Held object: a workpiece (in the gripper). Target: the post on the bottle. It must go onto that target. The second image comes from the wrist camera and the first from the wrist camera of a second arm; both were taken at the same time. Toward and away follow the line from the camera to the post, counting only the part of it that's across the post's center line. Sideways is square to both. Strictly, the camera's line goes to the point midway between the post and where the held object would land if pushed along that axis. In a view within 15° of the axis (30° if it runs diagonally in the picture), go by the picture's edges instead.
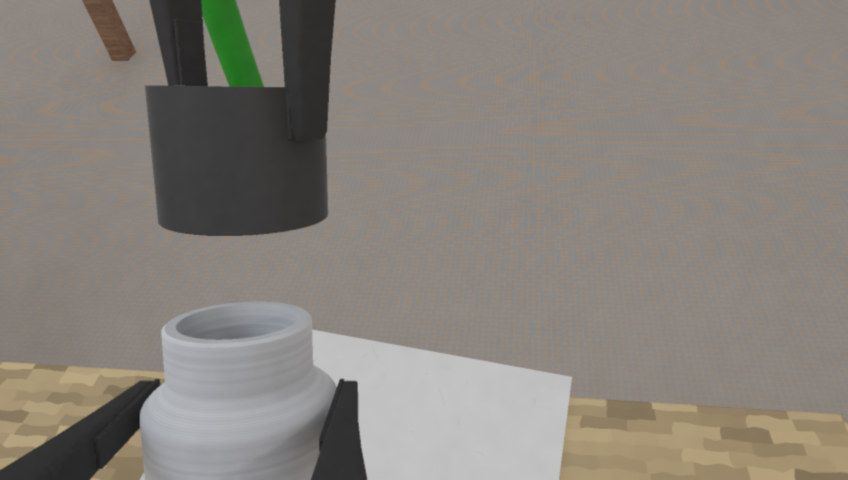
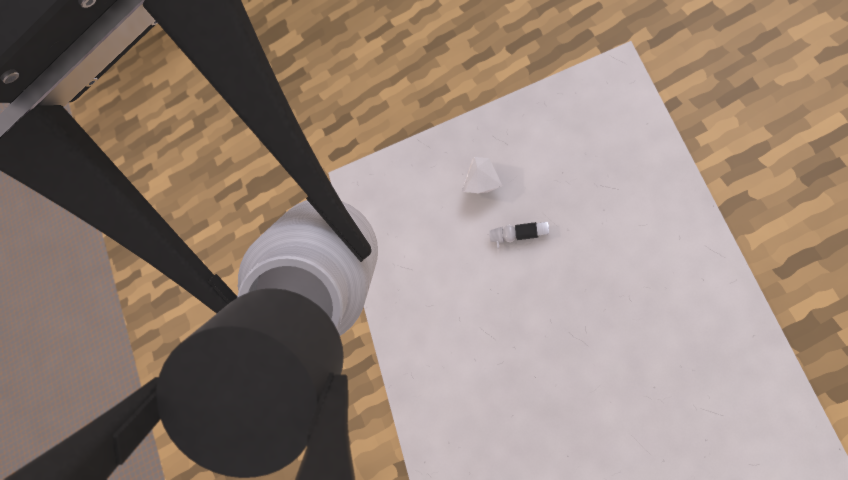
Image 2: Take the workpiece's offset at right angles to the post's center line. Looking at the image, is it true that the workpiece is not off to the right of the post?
No

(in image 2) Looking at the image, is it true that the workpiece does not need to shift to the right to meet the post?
Yes

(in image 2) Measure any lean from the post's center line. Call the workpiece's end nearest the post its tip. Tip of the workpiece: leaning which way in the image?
Right

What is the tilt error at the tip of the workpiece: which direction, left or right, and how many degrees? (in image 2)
Right, 4°

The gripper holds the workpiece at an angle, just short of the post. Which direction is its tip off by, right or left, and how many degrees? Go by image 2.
Right, 4 degrees

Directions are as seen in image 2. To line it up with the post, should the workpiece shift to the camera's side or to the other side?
the camera's side

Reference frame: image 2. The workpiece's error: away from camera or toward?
Away from the camera.
